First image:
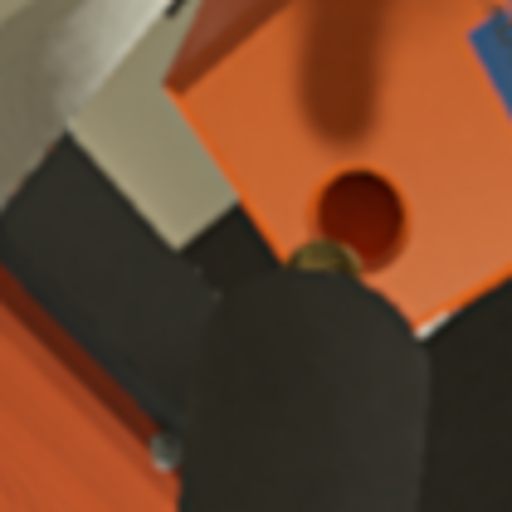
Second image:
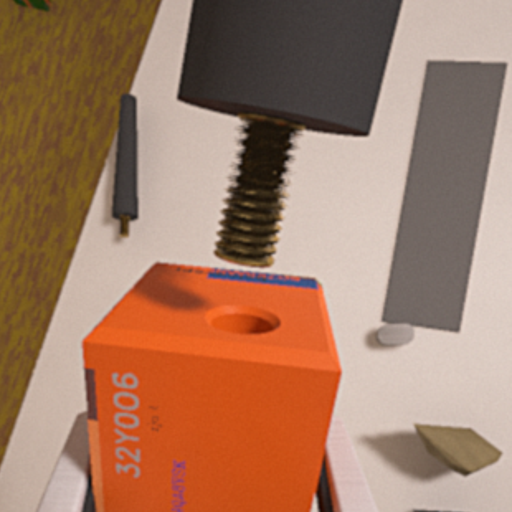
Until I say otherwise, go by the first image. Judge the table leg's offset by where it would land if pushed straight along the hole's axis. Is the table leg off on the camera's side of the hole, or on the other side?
the other side

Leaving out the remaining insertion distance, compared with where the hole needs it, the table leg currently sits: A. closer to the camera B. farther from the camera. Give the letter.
B

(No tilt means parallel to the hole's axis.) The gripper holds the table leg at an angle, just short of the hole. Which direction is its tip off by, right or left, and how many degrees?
Left, 7 degrees

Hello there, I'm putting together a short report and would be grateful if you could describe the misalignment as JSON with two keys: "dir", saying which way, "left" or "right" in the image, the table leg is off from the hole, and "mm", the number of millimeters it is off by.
{"dir": "left", "mm": 1.7}

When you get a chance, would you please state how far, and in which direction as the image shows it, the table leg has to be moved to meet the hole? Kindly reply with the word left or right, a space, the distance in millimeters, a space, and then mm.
right 1.7 mm
